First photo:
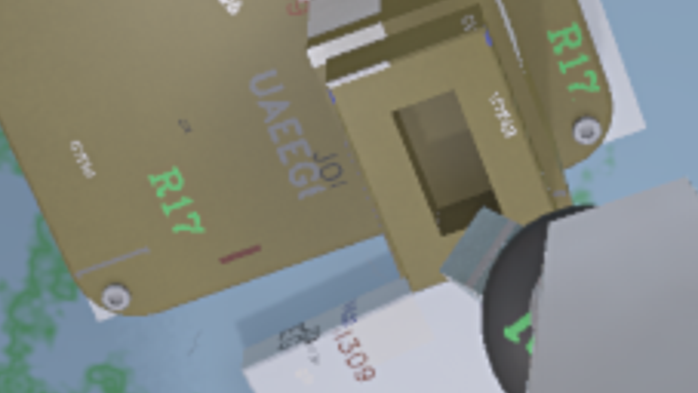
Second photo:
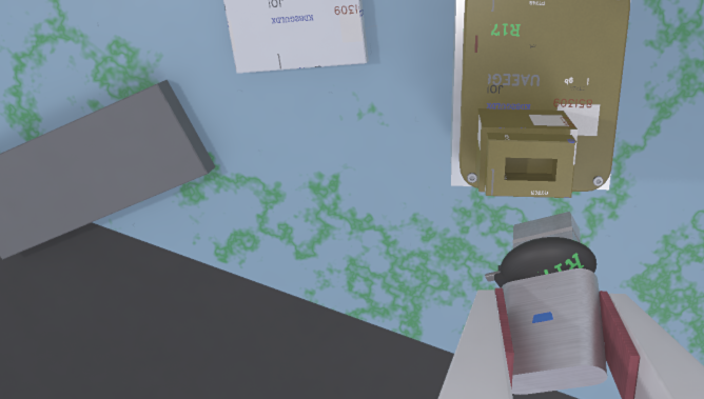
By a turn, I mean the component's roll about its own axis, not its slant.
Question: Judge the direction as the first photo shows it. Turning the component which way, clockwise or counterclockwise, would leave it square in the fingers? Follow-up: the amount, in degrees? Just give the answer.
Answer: 28° clockwise

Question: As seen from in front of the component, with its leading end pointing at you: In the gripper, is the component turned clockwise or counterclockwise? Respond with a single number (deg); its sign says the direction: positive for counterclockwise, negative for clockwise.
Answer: -28

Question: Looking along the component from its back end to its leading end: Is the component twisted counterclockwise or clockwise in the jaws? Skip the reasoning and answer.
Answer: Counterclockwise

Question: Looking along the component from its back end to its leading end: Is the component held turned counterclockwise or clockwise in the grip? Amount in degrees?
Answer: 28° counterclockwise
